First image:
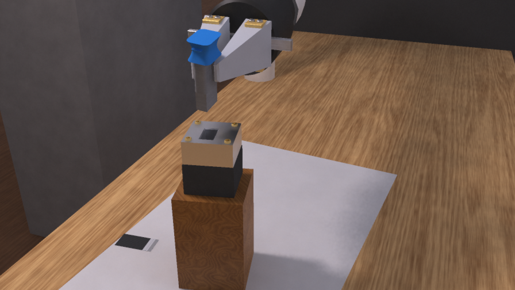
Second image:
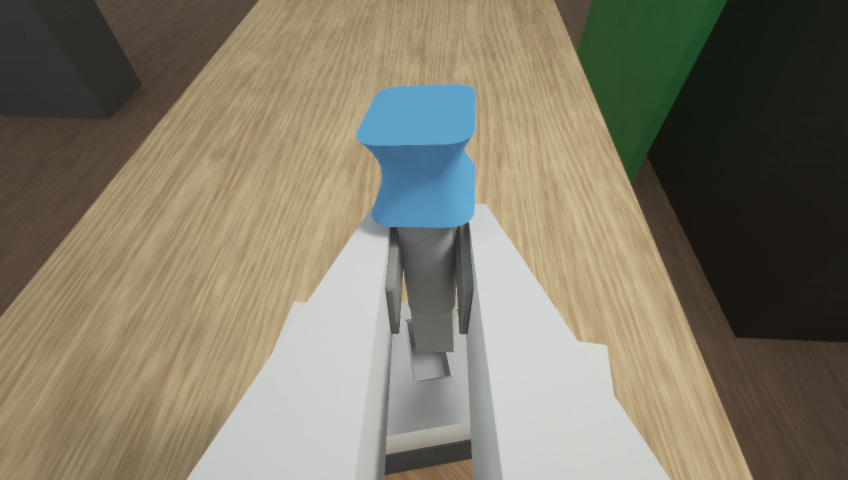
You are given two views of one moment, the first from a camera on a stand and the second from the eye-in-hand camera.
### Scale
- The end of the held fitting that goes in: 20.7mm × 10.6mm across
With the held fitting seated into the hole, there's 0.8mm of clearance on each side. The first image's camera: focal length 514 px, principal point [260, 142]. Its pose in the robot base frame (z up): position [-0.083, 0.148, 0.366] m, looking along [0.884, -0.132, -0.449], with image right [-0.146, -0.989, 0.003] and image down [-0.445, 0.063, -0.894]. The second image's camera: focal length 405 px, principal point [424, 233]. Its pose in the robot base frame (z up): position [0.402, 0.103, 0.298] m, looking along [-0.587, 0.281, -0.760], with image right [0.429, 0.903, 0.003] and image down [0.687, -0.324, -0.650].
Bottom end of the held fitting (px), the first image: [206, 105]
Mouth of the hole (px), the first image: [209, 133]
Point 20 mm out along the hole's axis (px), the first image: [208, 113]
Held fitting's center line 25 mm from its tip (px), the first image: [205, 81]
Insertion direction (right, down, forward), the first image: [0.00, 0.89, 0.45]
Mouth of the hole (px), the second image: [428, 346]
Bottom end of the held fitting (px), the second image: [437, 323]
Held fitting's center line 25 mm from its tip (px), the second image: [433, 264]
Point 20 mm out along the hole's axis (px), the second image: [428, 319]
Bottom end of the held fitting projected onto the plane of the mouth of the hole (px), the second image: [435, 359]
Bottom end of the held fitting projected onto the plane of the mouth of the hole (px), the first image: [208, 131]

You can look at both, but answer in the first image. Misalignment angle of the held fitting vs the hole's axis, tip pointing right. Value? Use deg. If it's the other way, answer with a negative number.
0

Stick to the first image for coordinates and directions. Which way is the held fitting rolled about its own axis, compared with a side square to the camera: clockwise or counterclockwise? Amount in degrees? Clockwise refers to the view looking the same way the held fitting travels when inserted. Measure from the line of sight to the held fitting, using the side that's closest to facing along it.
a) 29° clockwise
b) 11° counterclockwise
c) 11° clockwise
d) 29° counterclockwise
a

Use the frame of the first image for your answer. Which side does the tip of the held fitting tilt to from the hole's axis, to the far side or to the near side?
Far side

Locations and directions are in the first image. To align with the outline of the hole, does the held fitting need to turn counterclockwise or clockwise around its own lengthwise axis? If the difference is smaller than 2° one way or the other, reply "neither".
Counterclockwise

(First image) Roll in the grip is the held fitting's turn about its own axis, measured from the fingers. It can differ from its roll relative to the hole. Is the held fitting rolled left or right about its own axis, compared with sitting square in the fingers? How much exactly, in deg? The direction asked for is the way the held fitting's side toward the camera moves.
5° left

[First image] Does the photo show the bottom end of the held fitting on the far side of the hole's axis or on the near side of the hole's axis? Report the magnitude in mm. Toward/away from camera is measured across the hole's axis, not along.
5.3 mm to the far side
